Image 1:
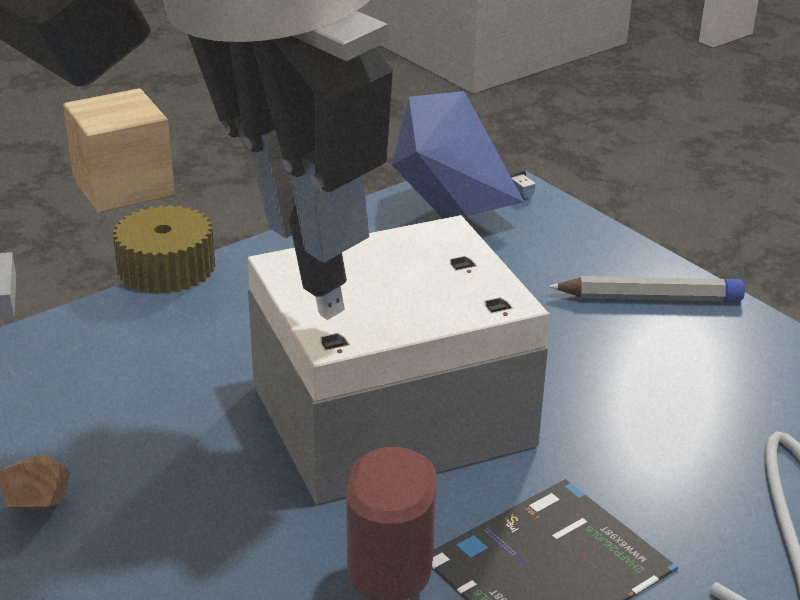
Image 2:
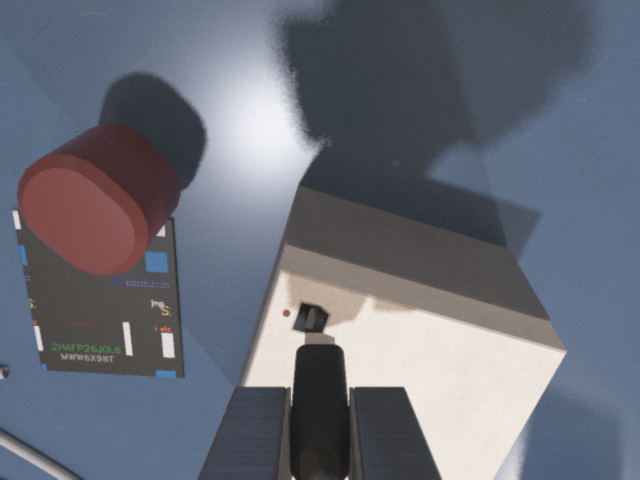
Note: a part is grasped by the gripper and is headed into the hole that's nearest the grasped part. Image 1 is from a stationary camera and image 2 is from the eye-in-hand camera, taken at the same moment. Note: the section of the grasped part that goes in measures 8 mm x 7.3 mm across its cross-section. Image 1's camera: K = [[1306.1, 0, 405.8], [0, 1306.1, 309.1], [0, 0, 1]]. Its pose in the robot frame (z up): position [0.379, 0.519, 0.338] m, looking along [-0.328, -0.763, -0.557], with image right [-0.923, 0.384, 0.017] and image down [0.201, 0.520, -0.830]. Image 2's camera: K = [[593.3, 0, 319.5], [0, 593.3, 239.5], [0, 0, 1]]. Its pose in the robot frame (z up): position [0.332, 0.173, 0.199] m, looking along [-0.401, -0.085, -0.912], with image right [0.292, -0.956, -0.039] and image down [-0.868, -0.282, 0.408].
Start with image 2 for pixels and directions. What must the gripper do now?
Swing the part's back end 8° away from the viewer, pivoting on its tip. Twist it 17° clockwise, as seen from its back end. Move the part 3 mm to the left and 1 mm toward the viewer. Then slide it straight in.
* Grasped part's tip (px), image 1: (330, 311)
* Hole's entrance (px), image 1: (333, 341)
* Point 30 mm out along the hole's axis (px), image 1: (332, 270)
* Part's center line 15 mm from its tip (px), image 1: (323, 277)
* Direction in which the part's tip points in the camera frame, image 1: [0.12, 0.79, 0.60]
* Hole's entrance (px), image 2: (311, 320)
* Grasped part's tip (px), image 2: (319, 347)
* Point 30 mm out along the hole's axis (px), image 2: (304, 393)
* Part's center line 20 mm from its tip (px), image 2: (319, 389)
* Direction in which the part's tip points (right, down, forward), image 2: [0.00, -0.28, 0.96]
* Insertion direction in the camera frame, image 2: [0.04, -0.41, 0.91]
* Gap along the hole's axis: 11 mm
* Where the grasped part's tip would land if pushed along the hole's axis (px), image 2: (321, 322)
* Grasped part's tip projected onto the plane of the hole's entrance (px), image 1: (330, 337)
